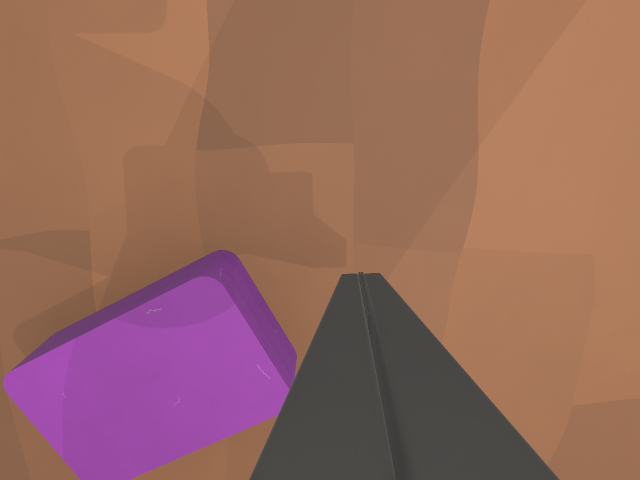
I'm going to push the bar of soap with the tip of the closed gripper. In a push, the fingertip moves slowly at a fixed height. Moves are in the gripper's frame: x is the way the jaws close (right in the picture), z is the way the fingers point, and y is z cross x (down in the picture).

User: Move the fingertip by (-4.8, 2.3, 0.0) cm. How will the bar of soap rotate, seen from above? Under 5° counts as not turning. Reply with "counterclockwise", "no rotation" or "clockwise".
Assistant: no rotation

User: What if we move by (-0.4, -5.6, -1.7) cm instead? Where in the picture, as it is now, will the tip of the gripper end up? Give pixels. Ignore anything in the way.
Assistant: (350, 119)
